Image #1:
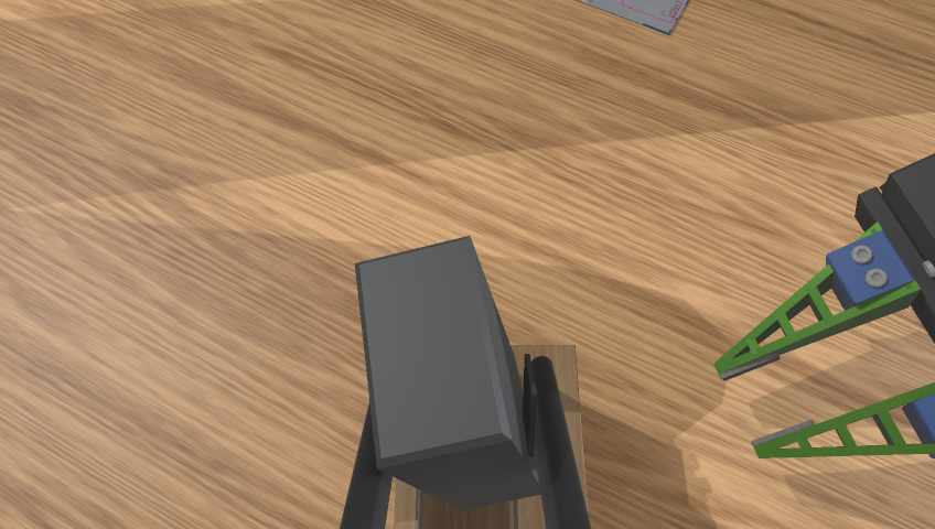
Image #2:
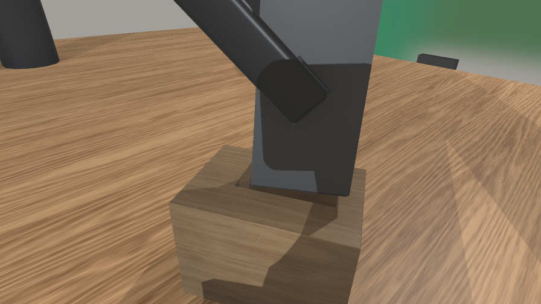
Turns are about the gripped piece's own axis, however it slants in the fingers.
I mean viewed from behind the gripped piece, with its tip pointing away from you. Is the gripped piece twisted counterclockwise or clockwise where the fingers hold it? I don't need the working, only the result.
Counterclockwise

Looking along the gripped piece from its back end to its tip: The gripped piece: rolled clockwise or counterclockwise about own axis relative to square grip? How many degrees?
Counterclockwise, 10°
